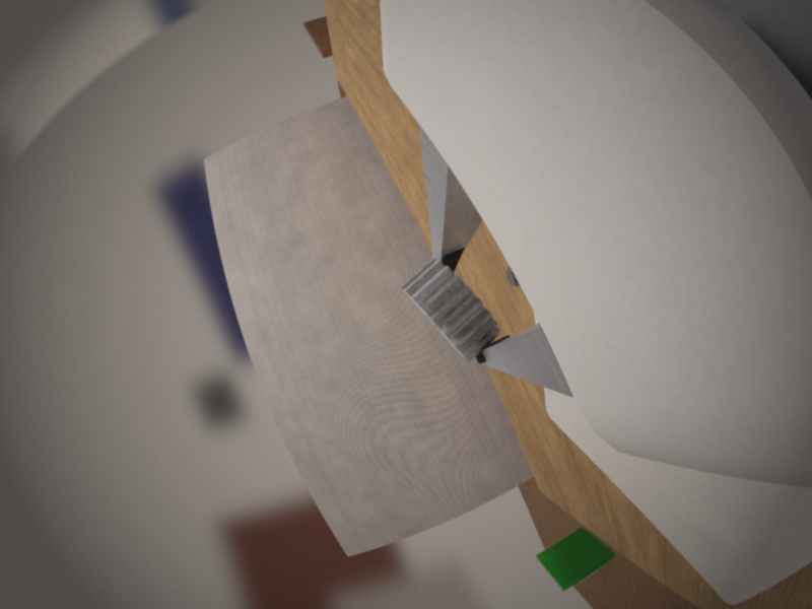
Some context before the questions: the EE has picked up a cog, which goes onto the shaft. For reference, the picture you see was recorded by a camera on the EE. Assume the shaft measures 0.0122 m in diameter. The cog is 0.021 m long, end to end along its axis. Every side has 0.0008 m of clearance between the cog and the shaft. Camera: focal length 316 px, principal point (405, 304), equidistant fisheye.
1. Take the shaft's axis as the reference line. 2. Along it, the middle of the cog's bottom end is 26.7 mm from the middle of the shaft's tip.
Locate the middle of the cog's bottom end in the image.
(465, 296)

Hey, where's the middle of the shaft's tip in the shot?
(510, 278)

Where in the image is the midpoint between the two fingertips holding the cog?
(463, 311)

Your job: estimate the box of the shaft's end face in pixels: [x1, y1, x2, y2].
[505, 271, 514, 285]

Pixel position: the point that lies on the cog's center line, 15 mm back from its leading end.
(443, 316)

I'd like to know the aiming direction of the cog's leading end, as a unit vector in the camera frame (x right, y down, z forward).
[0.75, -0.66, 0.00]

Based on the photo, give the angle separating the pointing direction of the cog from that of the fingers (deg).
99.8

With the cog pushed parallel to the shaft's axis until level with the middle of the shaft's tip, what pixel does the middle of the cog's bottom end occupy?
(509, 276)

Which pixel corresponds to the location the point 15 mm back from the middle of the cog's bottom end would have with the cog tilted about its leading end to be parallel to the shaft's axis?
(439, 308)

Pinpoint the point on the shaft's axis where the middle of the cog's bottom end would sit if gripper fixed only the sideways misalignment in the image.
(466, 298)

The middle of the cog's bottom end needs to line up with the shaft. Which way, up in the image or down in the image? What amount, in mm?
0.9 mm down

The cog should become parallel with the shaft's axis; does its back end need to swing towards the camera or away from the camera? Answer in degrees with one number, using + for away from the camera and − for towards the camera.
-7.5

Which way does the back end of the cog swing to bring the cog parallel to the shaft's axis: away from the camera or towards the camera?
Towards

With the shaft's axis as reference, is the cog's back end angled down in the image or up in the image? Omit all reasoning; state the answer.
Down

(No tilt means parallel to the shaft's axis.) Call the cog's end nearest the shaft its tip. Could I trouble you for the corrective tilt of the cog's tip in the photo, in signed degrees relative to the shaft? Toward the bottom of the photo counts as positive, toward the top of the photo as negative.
+17.4°
